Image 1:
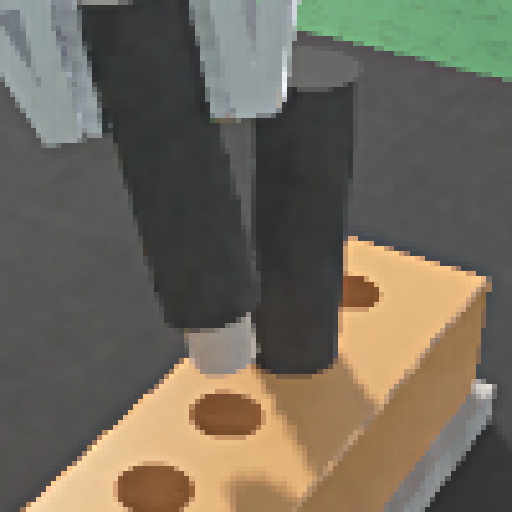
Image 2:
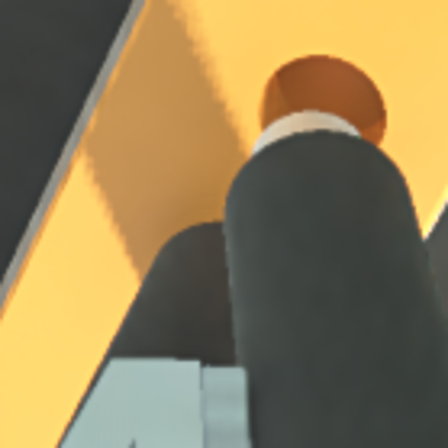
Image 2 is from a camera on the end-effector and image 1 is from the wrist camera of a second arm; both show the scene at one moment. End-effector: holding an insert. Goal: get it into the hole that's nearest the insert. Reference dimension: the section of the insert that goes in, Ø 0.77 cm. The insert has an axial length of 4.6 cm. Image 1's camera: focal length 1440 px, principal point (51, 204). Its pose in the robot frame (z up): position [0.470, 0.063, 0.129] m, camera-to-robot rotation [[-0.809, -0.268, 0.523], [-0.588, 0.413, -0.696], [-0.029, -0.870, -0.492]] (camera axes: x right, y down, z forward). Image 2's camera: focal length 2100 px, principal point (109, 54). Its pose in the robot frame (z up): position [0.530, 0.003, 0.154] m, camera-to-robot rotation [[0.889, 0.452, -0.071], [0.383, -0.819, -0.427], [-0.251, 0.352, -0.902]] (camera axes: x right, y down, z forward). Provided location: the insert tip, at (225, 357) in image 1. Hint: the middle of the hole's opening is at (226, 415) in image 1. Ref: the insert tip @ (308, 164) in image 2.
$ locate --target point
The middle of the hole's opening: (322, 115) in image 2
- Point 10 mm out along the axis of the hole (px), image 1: (229, 344)
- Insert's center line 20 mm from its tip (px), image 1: (185, 204)
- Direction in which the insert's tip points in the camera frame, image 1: [0.26, 0.87, 0.42]
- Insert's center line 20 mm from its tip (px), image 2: (337, 317)
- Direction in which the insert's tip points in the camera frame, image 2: [0.01, -0.38, 0.93]
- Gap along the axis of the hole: 8.1 mm
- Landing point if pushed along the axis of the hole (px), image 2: (328, 116)
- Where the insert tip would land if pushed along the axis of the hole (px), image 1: (223, 414)
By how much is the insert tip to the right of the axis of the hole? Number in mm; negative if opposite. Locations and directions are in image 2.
0.4
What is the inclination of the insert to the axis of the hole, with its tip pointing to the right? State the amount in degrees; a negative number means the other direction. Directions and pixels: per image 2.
-14
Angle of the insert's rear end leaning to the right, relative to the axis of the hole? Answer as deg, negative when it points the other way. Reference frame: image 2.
14
